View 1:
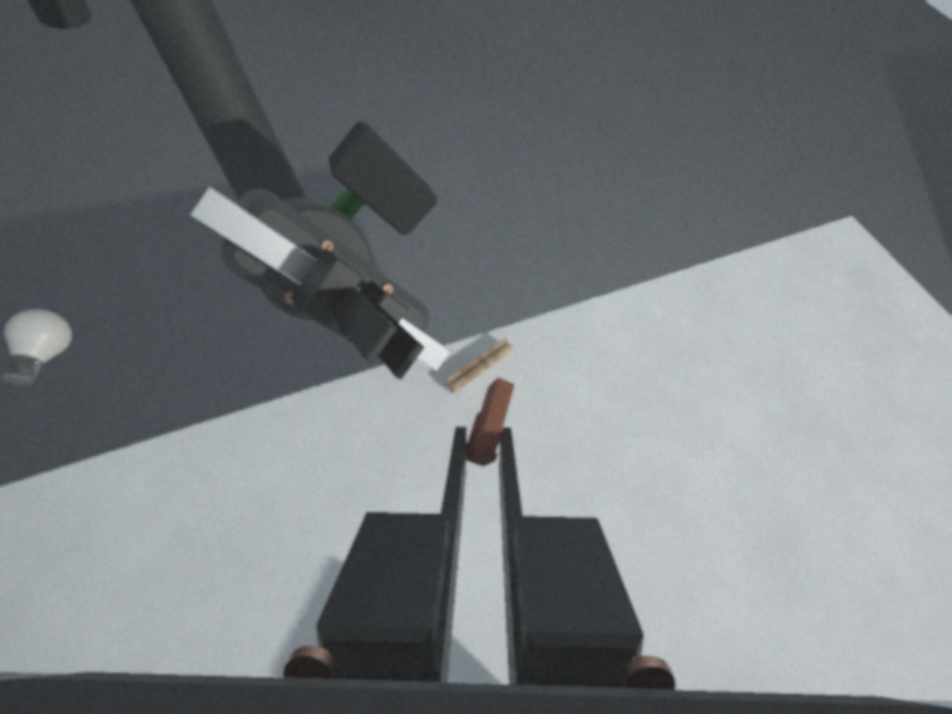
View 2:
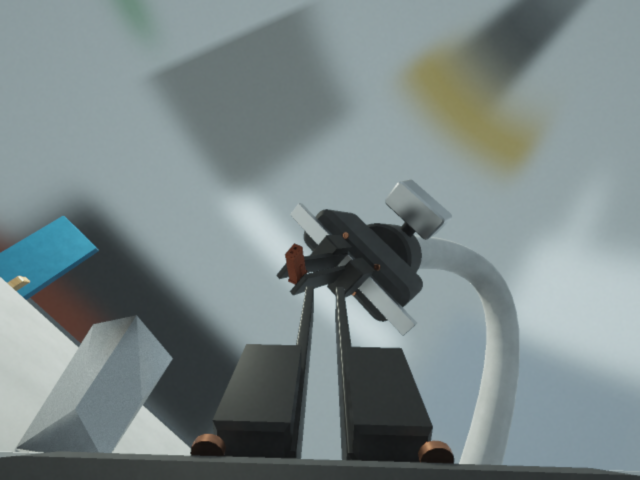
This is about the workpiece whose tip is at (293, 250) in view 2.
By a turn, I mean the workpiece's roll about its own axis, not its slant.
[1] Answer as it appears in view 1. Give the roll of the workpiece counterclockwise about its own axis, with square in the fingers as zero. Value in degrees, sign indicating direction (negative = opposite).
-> -19
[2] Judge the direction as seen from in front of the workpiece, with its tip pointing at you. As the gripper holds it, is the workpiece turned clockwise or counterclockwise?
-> Counterclockwise
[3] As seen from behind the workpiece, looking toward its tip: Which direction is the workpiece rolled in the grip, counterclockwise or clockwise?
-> Clockwise
